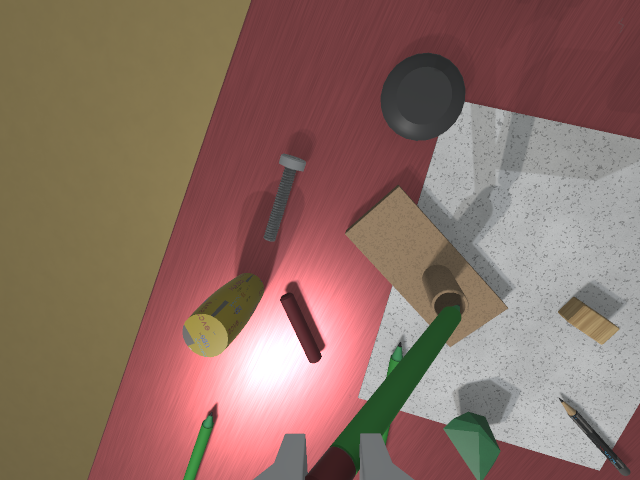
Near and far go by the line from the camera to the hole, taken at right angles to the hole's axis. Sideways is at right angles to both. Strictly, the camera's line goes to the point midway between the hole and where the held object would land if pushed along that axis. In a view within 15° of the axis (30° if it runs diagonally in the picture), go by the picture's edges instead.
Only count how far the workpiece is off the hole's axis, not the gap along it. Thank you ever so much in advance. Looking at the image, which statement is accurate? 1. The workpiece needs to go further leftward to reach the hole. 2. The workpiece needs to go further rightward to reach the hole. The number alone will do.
1
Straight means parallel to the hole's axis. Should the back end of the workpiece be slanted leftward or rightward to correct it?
It should be slanted rightward.
